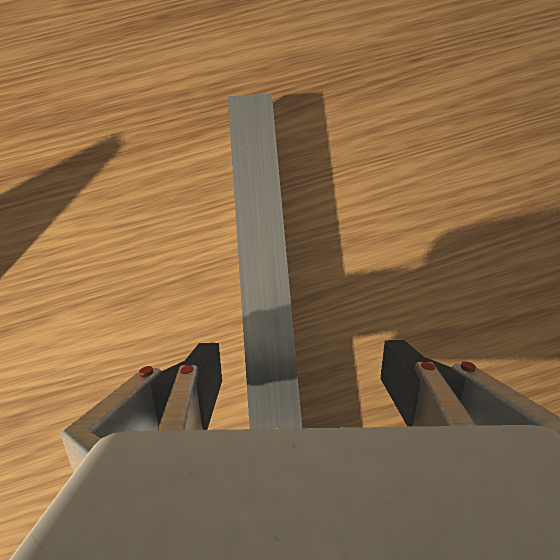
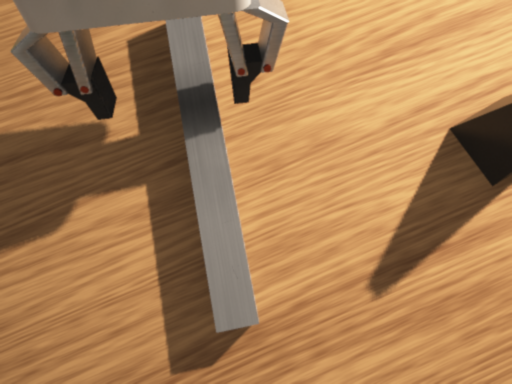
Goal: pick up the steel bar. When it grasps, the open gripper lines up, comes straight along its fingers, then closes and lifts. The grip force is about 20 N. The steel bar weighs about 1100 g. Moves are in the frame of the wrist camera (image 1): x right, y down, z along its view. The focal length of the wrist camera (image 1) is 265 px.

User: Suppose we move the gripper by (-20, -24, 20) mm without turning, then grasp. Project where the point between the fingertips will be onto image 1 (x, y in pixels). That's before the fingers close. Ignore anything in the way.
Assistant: (262, 306)

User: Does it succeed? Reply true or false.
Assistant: true

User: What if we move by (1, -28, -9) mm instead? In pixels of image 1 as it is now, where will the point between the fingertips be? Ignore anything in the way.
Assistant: (305, 302)

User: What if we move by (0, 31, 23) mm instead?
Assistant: (298, 403)

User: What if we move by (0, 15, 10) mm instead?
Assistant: (300, 385)
